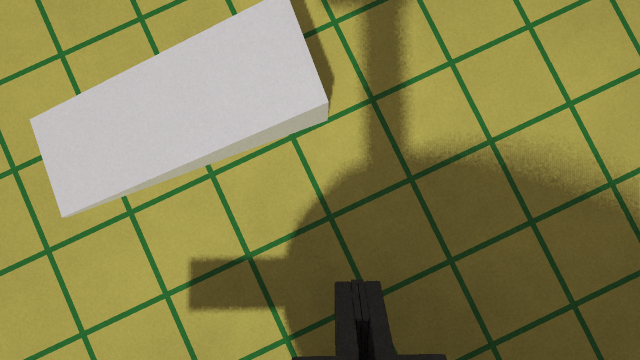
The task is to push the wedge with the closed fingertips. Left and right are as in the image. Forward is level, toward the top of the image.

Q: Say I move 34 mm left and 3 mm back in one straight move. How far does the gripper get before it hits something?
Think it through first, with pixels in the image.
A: Path of the gripper's tip: [356, 307] to [248, 316]
Height above the table: 12 mm to 12 mm
Nothing is in the way.
Answer: All the way

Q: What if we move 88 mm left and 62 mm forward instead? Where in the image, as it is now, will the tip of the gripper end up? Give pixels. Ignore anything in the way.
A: [83, 113]

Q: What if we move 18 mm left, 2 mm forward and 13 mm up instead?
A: [297, 313]
